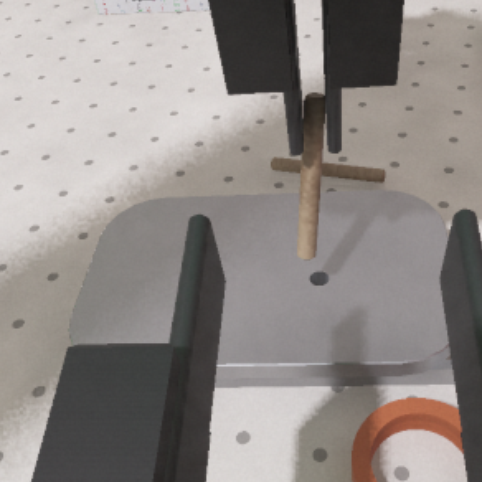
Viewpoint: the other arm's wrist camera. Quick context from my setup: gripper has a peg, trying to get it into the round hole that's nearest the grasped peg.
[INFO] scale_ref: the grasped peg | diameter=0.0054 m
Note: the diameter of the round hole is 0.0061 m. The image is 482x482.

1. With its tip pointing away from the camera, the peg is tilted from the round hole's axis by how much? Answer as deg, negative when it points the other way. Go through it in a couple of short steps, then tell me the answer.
If it were straight, the peg would be seen about 45° from end-on
It's seen about 59° from end-on
Its top leans 59 - 45 = 14° away from the camera, so its tip points towards the camera
Final answer: -14
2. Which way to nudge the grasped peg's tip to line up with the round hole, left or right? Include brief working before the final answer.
Tip at (306, 256), round hole at (319, 278)
Gap along the axis ≈ 17.6 mm
Pushed straight in, it lands at (309, 297)
Its miss has a component of 11.0 px left
Scale that way ≈ 3.3 px/mm
Offset = 11.0 / 3.3 = 3.3 mm
Final answer: Right
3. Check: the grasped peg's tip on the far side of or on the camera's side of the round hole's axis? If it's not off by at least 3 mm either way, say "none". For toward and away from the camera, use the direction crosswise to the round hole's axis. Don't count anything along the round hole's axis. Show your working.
Tip at (306, 256), round hole at (319, 278)
Gap along the axis ≈ 17.6 mm
Pushed straight in, it lands at (309, 297)
Its miss has a component of 18.6 px towards the camera
Scale that way ≈ 2.46 px/mm
Offset = 18.6 / 2.46 = 7.6 mm
Final answer: Camera's side
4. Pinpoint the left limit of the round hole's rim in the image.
(309, 279)
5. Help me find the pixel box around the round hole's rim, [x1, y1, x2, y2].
[309, 271, 329, 285]
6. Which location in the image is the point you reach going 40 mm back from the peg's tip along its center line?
(314, 118)
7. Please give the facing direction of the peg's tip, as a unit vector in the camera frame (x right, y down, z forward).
[-0.04, 0.88, 0.48]
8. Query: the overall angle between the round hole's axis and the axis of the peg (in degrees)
15°
